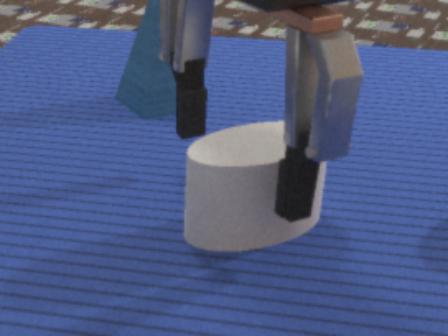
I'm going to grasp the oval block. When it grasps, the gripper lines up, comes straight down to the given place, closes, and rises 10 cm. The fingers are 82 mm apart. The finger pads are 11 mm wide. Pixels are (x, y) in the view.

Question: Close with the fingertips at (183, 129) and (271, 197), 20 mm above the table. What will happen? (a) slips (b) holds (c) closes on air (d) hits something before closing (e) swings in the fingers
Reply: d
